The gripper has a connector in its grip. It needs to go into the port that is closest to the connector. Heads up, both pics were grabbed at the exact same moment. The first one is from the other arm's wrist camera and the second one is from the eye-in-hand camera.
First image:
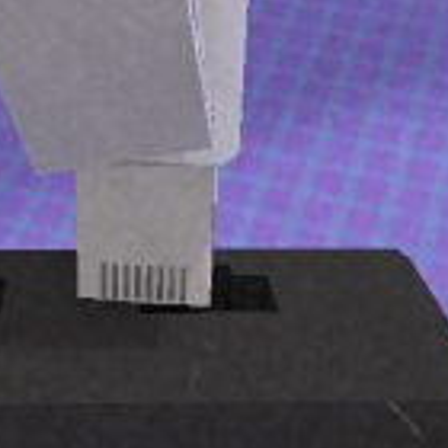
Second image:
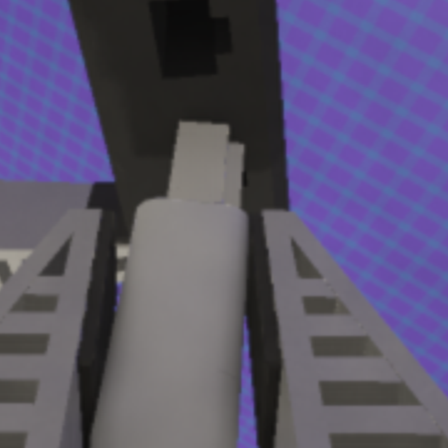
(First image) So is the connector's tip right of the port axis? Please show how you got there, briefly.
Tip at (147, 284), port at (206, 293)
Gap along the axis ≈ 0.8 mm
Pushed straight in, it lands at (147, 292)
Its miss has a component of 59.2 px left
Scale that way ≈ 10.91 px/mm
Offset = 59.2 / 10.91 = 5.4 mm
Final answer: no
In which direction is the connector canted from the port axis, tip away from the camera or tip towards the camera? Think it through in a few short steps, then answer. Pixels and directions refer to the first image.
Tip at (147, 284)
10 mm back along its center line: (148, 186)
If it were straight, that would be at (148, 182)
The difference has a component of 3.4 px towards the camera
At about 4.24 px/mm, that's 3.4 / 4.24 = 0.8 mm
Its tail end leans asin(0.8 / 10) = 5° that way, so its tip points away from the camera
Final answer: away
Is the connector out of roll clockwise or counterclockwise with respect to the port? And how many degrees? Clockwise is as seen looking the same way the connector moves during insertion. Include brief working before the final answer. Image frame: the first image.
Across its tip, its midline runs from (84, 280) to (210, 288)
Matched to the port, that would run from (83, 284) to (210, 283)
So it's rolled about 8° clockwise
Final answer: 8° clockwise
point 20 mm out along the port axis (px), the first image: (213, 82)
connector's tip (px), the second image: (203, 152)
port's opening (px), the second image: (205, 175)
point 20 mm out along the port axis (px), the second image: (204, 294)
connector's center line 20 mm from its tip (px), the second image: (188, 272)
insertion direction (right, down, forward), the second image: [0.01, -0.61, 0.79]
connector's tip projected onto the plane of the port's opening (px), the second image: (203, 148)
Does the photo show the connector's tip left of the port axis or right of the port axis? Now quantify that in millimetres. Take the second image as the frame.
0.3 mm left
